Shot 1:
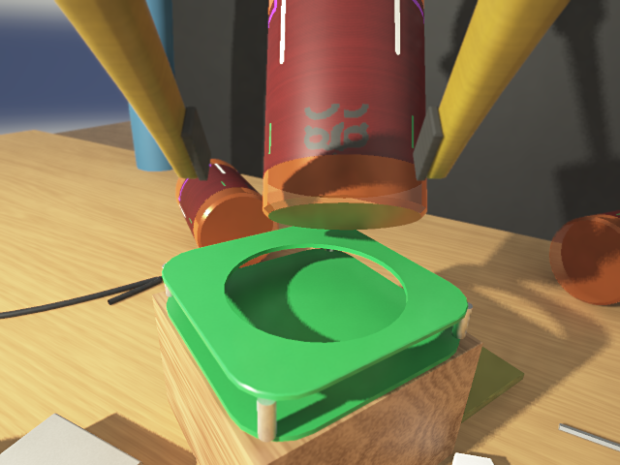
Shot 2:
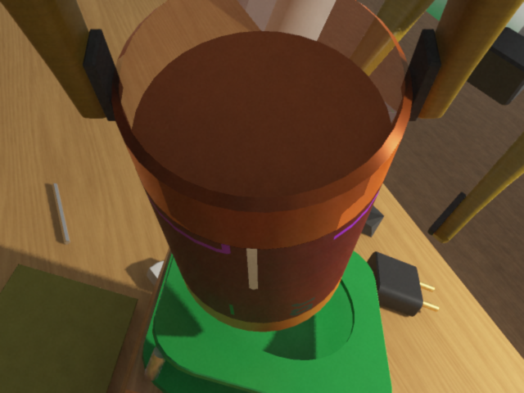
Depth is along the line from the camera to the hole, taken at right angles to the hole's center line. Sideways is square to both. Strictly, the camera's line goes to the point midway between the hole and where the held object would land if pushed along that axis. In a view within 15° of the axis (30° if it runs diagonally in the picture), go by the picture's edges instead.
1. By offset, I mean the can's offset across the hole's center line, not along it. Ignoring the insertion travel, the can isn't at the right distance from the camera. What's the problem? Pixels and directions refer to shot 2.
It's too close to the camera.
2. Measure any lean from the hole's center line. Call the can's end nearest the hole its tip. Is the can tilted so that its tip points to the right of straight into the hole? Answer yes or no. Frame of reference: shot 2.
yes
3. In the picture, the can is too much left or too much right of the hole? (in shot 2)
Too much left
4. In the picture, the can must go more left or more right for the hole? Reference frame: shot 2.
More right
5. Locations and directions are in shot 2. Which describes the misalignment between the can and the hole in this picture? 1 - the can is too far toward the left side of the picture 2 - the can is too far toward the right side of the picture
1
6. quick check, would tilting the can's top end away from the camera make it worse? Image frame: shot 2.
no
